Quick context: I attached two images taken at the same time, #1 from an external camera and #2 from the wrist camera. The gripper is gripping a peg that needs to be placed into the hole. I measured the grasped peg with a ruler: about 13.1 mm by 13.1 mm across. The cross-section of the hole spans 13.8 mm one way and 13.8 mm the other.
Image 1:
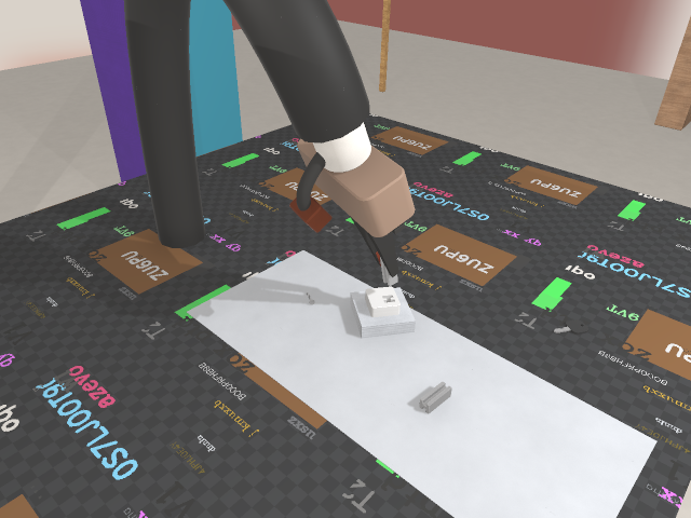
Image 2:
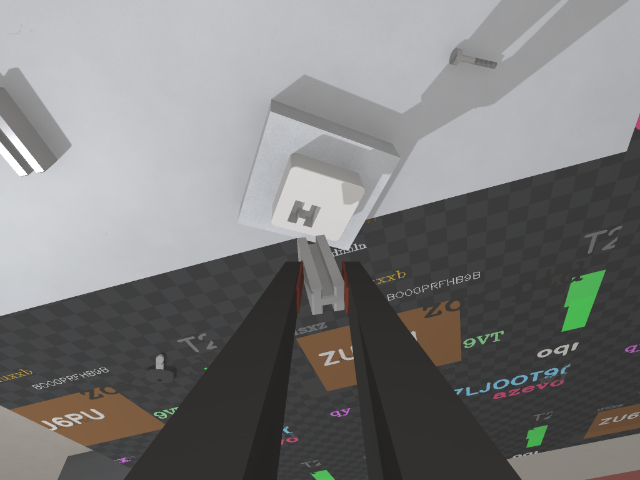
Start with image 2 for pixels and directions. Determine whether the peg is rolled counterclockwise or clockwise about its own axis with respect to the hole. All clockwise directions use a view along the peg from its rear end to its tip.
counterclockwise

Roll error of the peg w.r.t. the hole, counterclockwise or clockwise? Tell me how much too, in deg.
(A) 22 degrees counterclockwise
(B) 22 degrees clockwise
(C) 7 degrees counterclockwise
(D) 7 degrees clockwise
A

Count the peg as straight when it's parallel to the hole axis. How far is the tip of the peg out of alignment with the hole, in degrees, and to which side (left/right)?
7 degrees, left

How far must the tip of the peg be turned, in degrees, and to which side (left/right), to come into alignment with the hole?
7 degrees, right

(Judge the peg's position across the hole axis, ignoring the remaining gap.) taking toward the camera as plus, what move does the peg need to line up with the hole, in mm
+3.5 mm

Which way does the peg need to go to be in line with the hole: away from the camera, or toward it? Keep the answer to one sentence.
It needs to go toward the camera.

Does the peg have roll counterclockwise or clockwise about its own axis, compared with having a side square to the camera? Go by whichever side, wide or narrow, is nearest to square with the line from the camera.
clockwise

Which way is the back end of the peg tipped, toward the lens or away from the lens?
Toward the lens

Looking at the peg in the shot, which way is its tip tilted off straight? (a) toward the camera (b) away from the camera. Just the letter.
b

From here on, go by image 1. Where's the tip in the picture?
[390, 282]

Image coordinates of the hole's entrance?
[388, 298]

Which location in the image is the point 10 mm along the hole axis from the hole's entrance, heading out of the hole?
[389, 292]

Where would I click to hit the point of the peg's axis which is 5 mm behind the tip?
[390, 278]

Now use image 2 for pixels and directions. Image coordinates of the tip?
[311, 247]

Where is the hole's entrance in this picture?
[303, 214]

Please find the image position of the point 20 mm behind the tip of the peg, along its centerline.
[319, 272]

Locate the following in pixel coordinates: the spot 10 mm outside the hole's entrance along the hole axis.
[304, 225]

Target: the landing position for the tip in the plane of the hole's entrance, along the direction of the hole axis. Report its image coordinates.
[308, 219]

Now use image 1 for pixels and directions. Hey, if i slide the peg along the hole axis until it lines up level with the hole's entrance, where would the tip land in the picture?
[389, 297]

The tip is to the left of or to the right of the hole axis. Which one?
right

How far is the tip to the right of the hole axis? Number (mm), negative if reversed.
1.2
